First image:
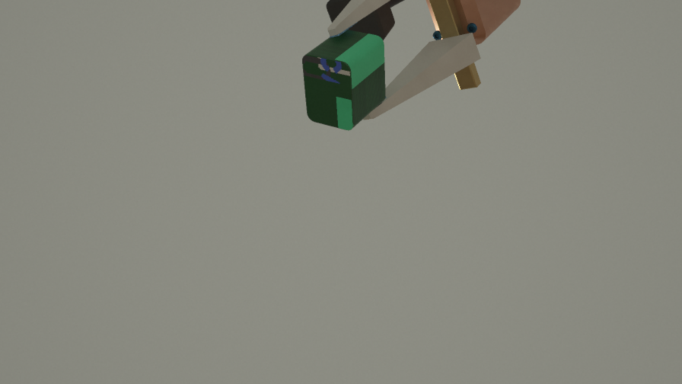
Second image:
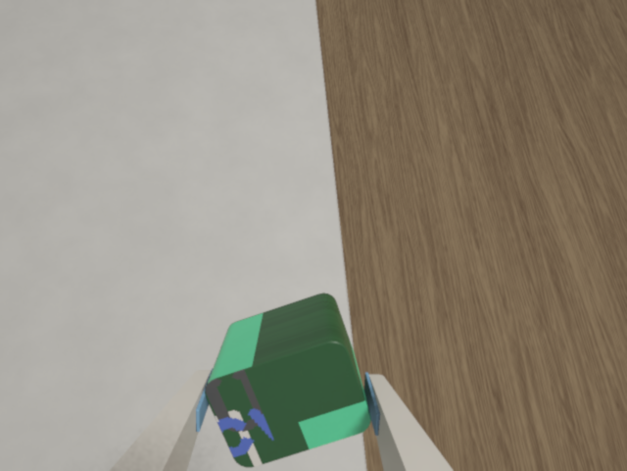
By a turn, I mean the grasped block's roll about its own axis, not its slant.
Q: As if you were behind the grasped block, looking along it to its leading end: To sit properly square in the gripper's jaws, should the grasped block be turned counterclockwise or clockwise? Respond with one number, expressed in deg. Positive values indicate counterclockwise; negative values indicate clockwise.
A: -22
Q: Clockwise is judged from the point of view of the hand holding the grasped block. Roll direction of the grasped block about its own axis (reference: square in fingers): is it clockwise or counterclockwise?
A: counterclockwise
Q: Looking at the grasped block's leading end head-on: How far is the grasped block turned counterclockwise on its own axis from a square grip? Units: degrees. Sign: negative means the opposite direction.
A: -22
